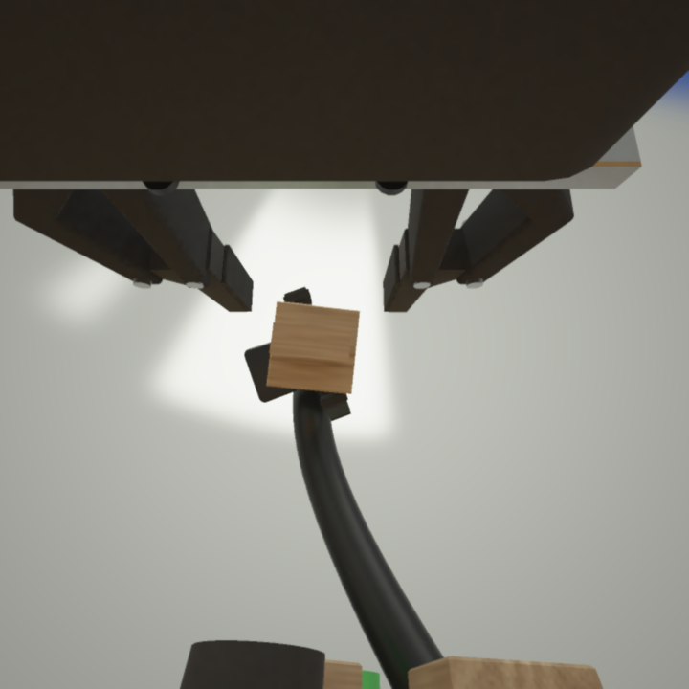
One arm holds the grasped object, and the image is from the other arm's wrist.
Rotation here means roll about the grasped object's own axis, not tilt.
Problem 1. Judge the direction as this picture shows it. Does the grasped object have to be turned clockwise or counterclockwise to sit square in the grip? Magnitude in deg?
Counterclockwise, 26°

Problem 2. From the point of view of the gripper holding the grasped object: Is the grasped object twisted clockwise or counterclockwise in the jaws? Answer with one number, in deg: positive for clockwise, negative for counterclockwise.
-26

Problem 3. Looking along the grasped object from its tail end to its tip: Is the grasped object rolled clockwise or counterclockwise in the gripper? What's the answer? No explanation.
Counterclockwise
